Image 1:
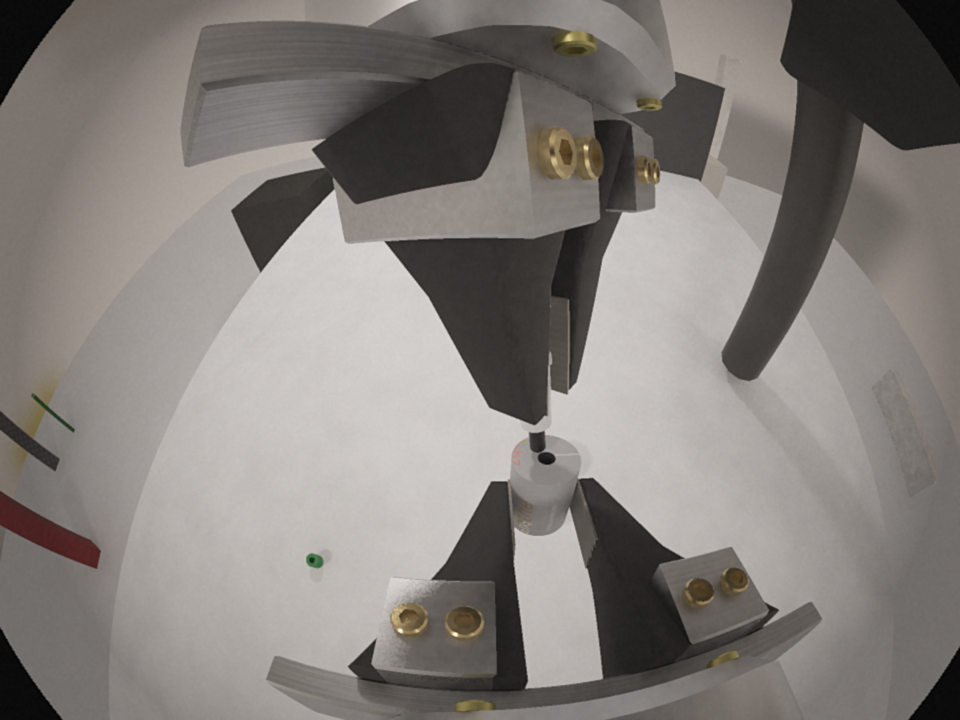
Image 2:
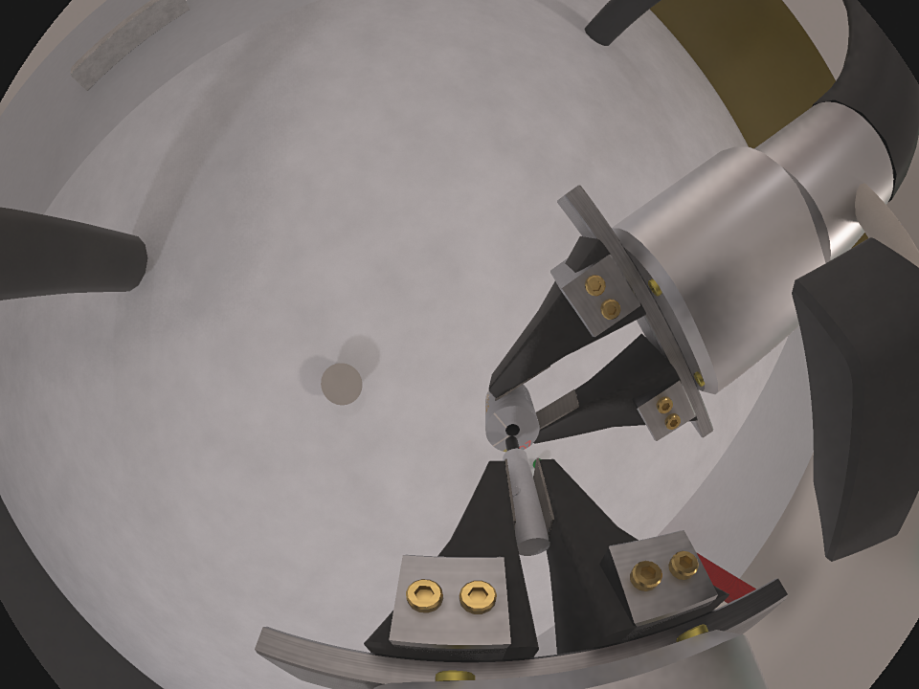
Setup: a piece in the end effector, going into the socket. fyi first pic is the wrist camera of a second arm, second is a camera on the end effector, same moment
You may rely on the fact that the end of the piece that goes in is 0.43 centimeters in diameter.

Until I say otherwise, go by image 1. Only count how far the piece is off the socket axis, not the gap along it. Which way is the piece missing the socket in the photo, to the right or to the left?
It's missing it to the left.
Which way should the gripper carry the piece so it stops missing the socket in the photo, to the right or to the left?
It should carry it to the right.
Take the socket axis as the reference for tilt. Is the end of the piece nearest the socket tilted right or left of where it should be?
right
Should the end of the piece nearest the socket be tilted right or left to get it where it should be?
left
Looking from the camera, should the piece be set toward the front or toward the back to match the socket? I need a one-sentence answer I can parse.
It should be set toward the front.
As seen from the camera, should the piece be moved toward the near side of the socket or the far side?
near
